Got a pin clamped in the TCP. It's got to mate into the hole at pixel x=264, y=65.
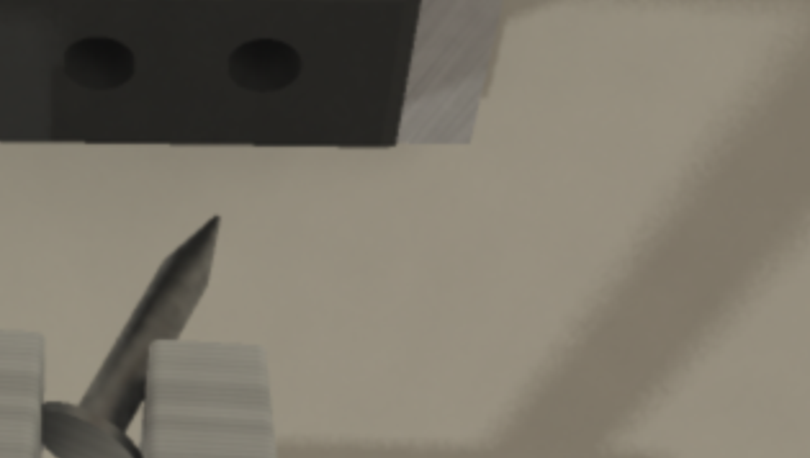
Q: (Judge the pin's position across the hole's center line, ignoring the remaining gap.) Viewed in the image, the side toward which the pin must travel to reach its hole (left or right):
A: Right

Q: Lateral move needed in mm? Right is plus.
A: 4 mm

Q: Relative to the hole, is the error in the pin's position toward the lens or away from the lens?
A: Away from the lens

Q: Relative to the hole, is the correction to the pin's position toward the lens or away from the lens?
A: Toward the lens

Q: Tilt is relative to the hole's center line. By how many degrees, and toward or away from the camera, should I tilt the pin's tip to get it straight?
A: 2 degrees, away from the camera.

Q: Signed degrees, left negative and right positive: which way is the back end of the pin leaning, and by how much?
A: -25°

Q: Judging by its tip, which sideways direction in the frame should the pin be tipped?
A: Left
